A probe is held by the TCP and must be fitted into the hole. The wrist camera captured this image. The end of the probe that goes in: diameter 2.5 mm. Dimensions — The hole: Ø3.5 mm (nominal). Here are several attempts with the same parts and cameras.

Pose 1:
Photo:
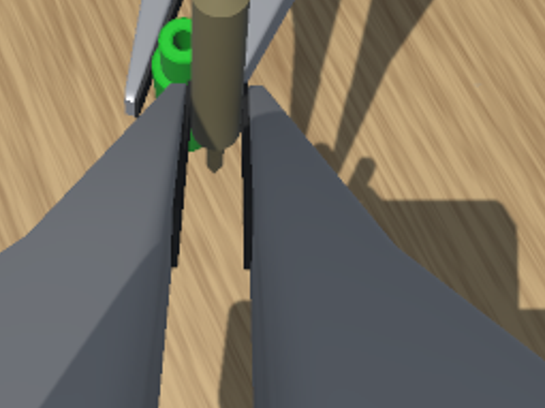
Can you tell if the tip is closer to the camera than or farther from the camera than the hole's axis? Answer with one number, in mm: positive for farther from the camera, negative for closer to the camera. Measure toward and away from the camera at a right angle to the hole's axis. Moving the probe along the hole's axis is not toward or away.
-25.2
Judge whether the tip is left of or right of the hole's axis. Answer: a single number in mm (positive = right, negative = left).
4.2
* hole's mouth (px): (183, 39)

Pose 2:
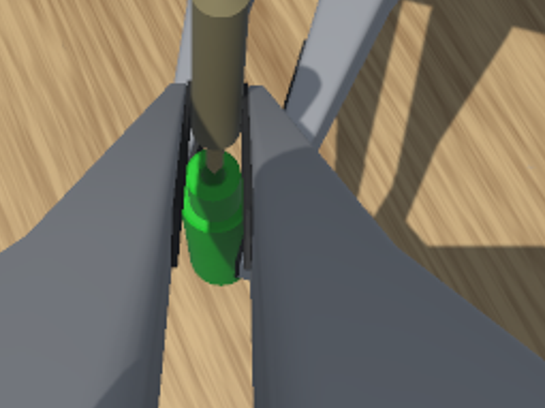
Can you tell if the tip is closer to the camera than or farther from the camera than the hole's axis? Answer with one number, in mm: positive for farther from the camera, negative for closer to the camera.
-0.2
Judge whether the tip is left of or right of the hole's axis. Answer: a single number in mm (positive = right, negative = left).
0.2
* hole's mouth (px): (213, 173)

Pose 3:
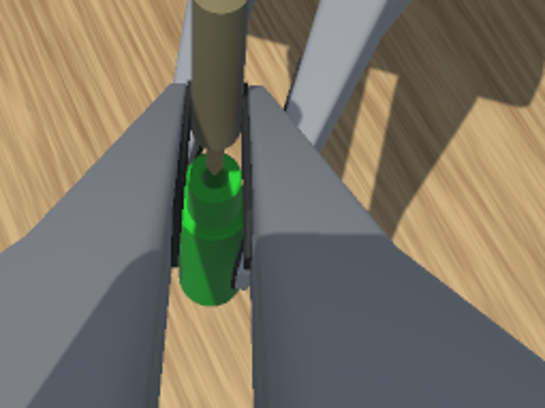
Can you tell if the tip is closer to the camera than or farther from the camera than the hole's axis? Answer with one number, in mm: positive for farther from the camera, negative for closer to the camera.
-0.1
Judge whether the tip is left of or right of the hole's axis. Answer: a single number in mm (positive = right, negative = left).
0.0
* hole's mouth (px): (214, 175)

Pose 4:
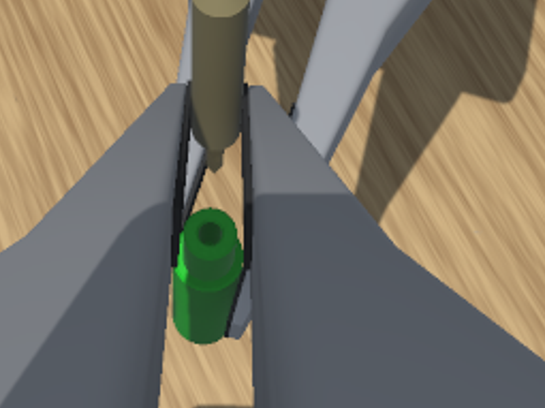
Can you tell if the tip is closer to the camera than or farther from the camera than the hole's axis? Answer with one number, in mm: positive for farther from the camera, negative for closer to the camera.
5.7
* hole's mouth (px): (210, 232)

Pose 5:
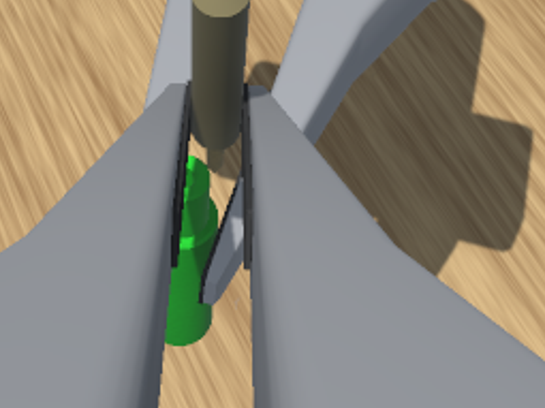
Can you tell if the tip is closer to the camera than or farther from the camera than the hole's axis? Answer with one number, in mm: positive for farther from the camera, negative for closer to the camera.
0.0
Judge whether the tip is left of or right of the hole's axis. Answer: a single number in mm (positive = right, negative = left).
4.5
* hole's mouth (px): (182, 176)

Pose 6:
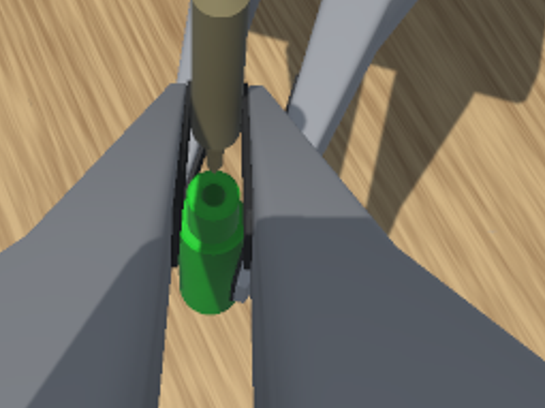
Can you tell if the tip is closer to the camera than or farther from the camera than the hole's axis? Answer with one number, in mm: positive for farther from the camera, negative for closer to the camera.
0.0
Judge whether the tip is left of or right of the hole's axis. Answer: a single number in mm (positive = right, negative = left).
0.0
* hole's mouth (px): (213, 193)

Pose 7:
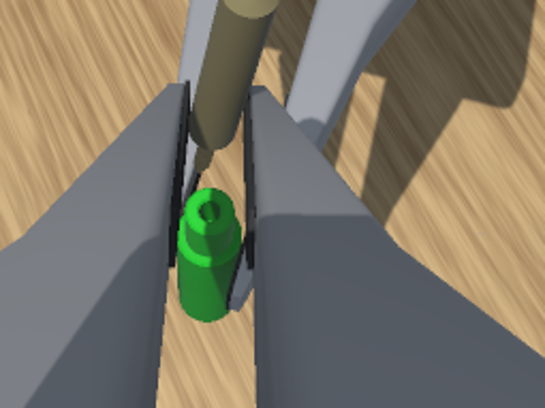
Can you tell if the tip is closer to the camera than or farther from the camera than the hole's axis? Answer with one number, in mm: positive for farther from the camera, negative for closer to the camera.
-2.9
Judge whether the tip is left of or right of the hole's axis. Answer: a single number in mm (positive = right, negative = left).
-1.7
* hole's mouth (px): (209, 210)

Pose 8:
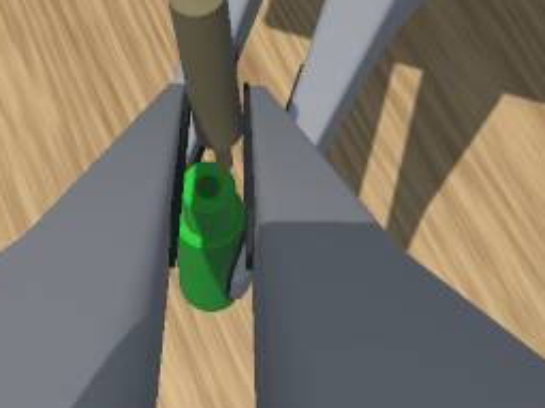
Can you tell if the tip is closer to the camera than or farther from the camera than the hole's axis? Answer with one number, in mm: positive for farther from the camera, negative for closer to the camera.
1.1
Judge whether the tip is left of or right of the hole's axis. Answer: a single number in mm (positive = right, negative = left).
2.7
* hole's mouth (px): (207, 185)
